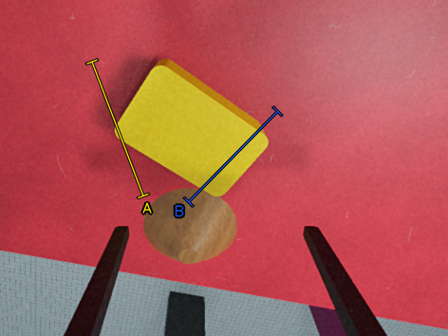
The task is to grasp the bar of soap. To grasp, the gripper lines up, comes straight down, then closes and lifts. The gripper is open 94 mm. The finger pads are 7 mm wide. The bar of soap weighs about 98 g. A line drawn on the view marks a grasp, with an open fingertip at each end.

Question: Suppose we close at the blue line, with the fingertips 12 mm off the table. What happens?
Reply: It's held firmly, and lifts cleanly.
